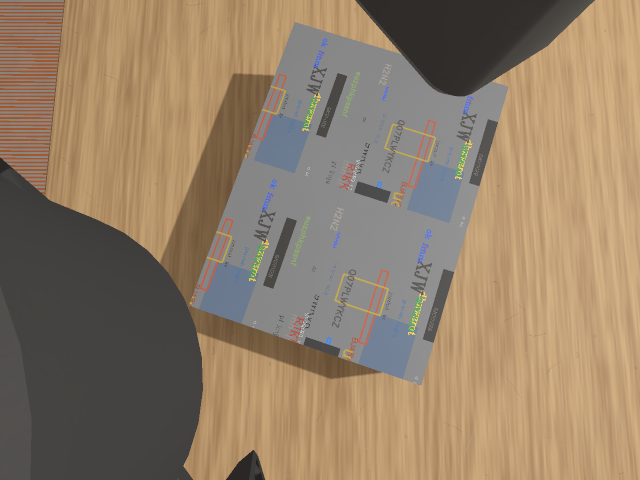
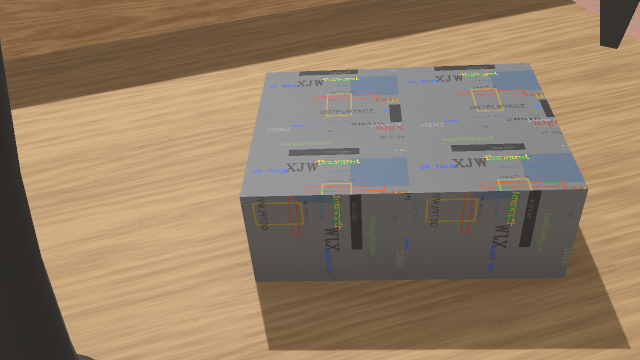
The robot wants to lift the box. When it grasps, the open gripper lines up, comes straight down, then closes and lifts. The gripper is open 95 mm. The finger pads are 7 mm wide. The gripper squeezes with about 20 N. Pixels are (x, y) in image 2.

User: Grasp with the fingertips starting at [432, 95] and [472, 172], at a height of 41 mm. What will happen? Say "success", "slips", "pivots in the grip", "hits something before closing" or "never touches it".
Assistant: hits something before closing
